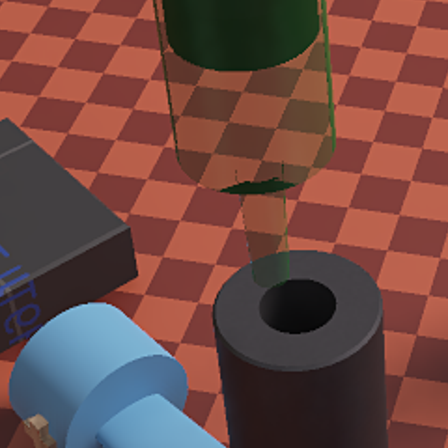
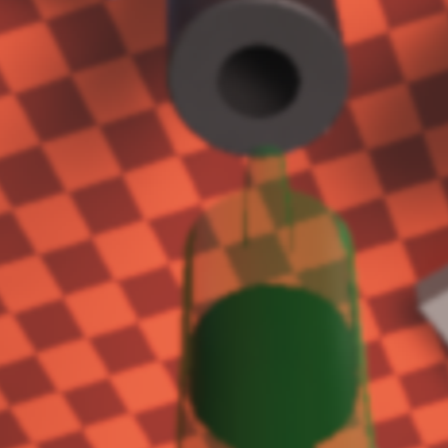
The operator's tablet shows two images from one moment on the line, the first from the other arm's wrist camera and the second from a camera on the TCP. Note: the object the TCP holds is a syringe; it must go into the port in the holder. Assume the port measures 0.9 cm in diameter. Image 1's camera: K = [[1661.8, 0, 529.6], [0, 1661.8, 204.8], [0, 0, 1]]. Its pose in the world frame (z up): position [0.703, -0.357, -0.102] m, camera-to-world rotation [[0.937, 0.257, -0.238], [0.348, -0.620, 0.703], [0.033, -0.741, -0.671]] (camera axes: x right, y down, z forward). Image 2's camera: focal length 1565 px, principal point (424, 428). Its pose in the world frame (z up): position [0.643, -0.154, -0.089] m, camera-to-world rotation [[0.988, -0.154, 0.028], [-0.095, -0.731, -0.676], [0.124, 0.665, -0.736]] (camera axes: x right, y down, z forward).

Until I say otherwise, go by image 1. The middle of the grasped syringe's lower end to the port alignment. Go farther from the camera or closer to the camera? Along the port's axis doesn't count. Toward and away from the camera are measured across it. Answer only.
Farther
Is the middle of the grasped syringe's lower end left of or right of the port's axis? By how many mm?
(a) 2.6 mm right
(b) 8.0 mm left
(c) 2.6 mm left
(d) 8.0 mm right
c
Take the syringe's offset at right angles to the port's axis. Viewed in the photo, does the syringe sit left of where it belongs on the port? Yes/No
Yes
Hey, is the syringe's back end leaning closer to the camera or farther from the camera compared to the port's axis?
Farther
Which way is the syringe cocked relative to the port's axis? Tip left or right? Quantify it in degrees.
Right, 1 deg
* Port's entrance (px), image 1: (297, 305)
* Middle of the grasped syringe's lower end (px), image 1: (271, 275)
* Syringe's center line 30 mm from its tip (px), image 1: (246, 52)
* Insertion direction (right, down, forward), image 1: [-0.03, 0.74, 0.67]
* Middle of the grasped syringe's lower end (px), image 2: (265, 161)
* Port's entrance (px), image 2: (258, 82)
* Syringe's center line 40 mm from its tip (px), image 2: (274, 400)
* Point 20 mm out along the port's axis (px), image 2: (268, 183)
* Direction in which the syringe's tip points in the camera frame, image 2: [-0.09, -0.65, 0.76]
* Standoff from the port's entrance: 8.8 mm
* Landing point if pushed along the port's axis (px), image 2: (261, 118)
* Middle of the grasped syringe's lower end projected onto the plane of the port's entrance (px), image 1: (276, 330)
